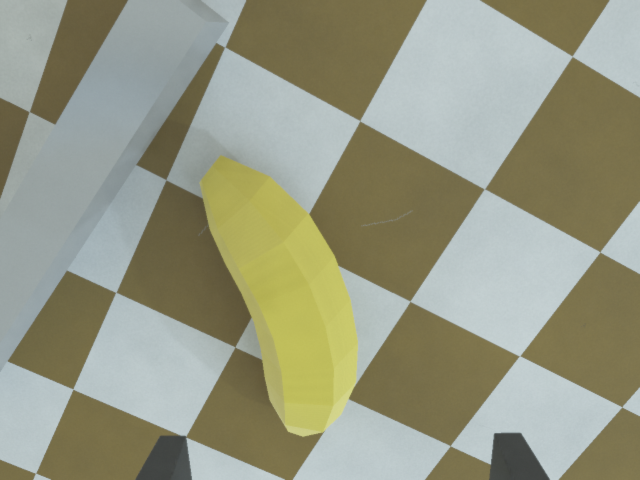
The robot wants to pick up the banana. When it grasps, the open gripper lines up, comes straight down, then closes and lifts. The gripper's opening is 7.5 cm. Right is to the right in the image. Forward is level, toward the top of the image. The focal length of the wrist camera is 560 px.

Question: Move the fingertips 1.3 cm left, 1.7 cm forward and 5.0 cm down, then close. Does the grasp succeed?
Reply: Yes.
